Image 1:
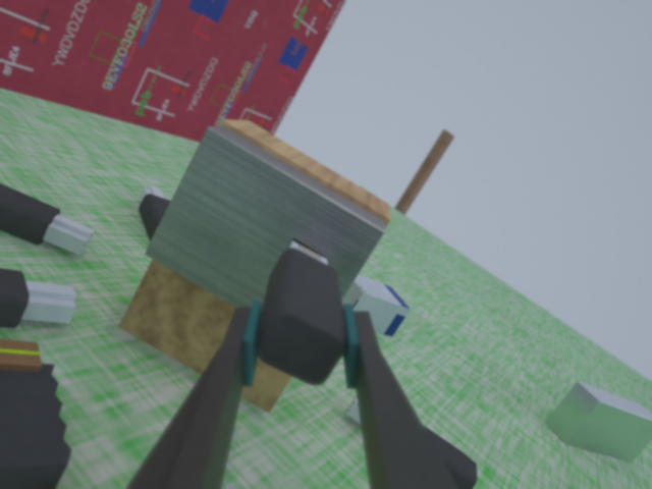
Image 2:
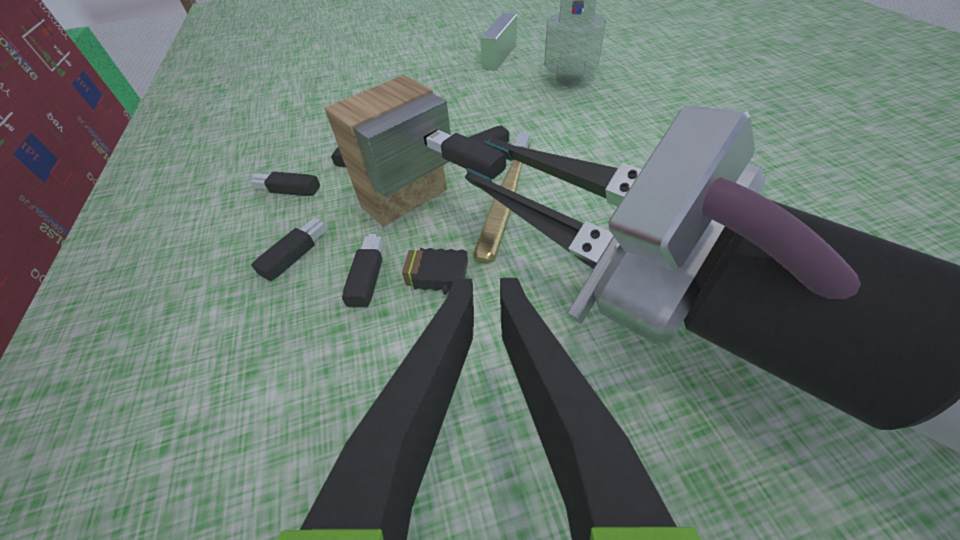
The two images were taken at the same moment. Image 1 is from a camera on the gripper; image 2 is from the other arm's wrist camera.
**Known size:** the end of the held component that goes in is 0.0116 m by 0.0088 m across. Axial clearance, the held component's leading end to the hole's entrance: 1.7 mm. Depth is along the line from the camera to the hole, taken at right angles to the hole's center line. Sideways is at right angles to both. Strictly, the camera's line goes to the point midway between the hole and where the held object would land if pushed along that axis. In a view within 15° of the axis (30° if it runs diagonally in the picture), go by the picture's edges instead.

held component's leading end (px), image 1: (304, 259)
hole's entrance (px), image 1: (305, 257)
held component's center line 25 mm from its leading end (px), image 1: (303, 291)
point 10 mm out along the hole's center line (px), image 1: (300, 266)
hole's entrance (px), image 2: (431, 137)
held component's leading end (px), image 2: (432, 138)
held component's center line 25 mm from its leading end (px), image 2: (461, 150)
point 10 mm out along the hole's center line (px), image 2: (440, 143)
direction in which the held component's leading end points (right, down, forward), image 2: [-0.77, -0.46, 0.44]
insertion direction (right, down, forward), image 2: [-0.67, -0.54, 0.51]
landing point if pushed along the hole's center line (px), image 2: (431, 137)
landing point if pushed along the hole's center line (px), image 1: (305, 257)
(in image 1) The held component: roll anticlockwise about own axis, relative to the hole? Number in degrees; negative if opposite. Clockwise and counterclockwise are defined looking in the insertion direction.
0
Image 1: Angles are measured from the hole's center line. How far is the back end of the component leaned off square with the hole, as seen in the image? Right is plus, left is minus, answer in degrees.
8°
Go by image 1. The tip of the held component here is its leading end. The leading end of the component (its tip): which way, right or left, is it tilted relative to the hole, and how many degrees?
Left, 8°
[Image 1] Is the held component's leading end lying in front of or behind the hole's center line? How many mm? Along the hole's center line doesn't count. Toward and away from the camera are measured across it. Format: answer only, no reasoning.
0 mm
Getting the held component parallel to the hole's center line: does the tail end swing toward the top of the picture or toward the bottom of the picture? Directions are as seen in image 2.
down
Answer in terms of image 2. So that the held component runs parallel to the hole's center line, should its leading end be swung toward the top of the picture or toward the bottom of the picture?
up
